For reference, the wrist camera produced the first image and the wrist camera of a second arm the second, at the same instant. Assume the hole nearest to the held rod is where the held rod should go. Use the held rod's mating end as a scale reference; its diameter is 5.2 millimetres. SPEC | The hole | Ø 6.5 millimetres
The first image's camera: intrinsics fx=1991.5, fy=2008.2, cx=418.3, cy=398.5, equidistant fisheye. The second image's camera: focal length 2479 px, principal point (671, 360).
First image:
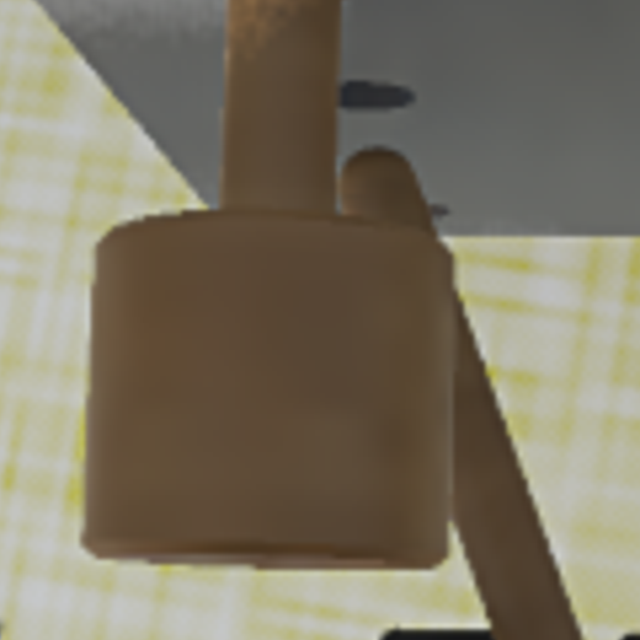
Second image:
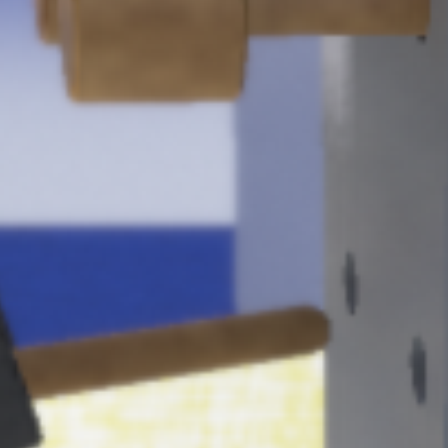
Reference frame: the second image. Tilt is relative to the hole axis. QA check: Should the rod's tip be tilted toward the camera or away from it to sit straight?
The tip should be tilted 20° toward the camera.
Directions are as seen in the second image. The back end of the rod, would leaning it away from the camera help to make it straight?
Yes
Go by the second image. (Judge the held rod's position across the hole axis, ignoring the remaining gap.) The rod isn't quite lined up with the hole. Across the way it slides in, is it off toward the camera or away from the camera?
away
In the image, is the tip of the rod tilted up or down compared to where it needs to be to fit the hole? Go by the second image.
up
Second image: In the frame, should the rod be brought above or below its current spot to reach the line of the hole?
Above
